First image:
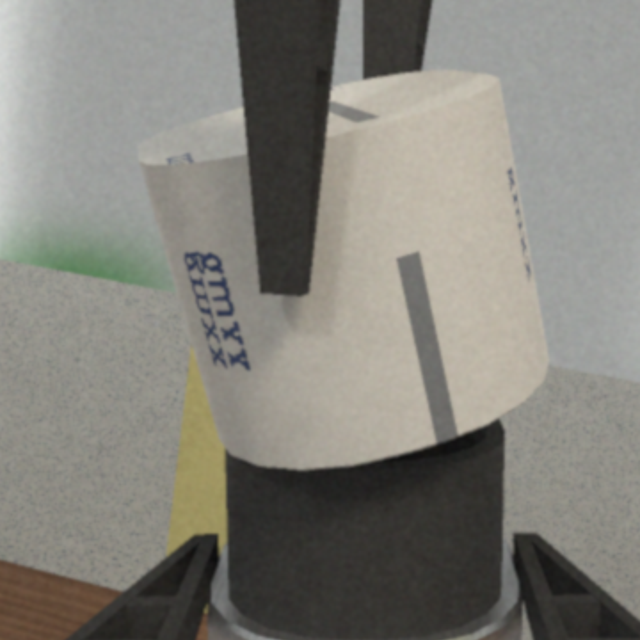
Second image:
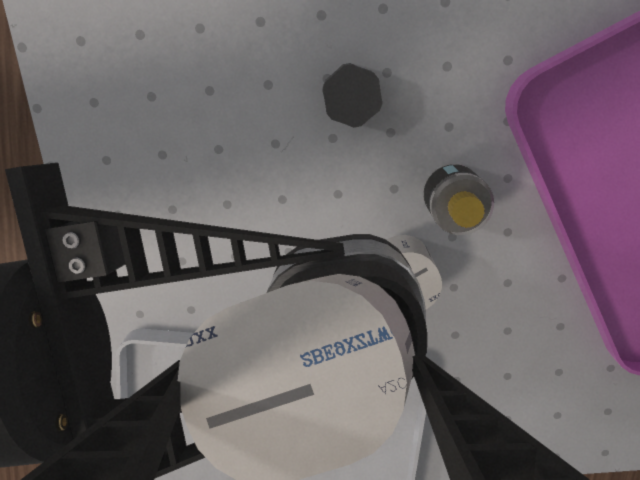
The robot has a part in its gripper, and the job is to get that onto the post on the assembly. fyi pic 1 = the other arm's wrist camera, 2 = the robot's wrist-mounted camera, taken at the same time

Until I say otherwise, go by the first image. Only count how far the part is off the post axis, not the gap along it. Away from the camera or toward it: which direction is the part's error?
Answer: Toward the camera.
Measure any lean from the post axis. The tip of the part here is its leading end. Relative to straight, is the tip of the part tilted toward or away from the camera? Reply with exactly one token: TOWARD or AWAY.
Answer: AWAY
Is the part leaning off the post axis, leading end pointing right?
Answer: Yes
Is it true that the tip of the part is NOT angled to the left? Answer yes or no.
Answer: yes
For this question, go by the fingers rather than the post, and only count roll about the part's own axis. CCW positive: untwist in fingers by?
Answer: -20°
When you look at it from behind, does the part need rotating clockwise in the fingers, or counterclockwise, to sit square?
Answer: clockwise
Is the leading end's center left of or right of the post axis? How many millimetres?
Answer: Right, 0.6 mm
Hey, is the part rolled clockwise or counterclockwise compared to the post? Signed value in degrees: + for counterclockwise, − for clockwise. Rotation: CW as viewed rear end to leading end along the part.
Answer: 12
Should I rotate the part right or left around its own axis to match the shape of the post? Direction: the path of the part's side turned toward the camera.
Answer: Left
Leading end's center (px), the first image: [370, 374]
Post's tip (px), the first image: [365, 416]
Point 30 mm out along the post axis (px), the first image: [365, 191]
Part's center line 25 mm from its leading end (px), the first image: [324, 181]
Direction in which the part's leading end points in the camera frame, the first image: [0.21, 0.93, 0.31]
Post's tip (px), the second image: [344, 340]
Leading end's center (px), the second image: [319, 356]
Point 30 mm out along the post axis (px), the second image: [346, 385]
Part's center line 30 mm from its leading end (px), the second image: [291, 380]
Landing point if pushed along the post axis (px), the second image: [319, 346]
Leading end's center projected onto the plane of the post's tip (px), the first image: [370, 431]
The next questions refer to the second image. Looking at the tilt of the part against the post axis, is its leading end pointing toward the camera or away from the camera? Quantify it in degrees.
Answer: Away, 11°
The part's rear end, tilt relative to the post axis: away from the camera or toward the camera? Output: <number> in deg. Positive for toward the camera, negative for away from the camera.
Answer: 11
